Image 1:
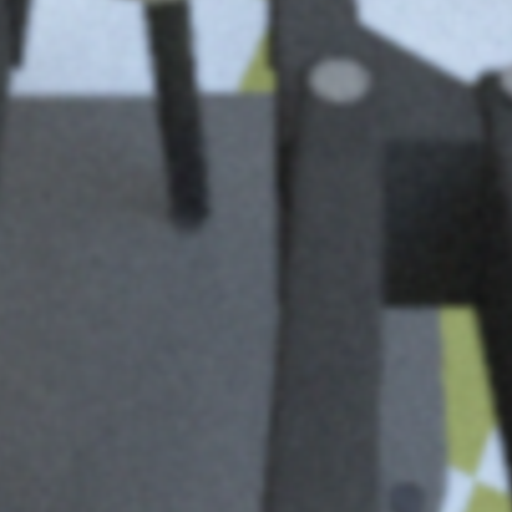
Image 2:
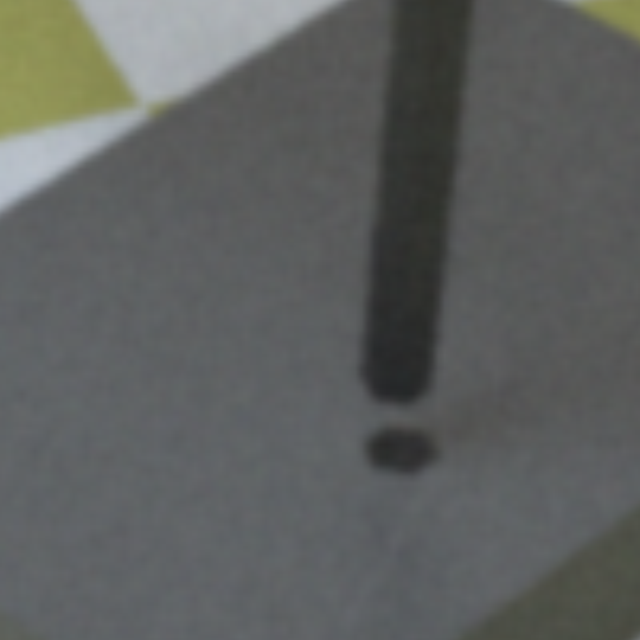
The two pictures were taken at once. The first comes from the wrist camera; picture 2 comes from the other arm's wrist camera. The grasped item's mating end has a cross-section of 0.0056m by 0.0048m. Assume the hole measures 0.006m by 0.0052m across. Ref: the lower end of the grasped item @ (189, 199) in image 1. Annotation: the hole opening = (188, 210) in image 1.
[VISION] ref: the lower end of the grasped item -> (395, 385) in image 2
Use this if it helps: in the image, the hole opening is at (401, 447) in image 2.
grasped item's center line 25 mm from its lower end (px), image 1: (180, 122)
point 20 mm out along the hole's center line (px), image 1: (180, 164)
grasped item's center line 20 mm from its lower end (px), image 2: (415, 187)
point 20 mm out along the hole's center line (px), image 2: (406, 243)
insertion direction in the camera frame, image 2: [0.07, 0.79, 0.60]
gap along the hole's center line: 6 mm
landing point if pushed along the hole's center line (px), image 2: (393, 448)
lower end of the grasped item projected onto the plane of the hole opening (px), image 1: (191, 213)

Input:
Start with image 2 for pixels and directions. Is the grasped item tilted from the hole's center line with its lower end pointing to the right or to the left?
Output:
left

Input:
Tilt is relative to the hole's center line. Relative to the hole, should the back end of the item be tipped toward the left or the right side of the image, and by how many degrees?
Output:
Toward the left side, 3.2 degrees

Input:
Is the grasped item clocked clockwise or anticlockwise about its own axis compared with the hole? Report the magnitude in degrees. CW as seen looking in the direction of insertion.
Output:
Unclear from this view: somewhere between 5.0 degrees clockwise and 24.0 degrees anticlockwise. A closer look or another angle would help.

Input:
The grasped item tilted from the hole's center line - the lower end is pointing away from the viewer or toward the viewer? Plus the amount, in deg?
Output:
3.0 degrees away
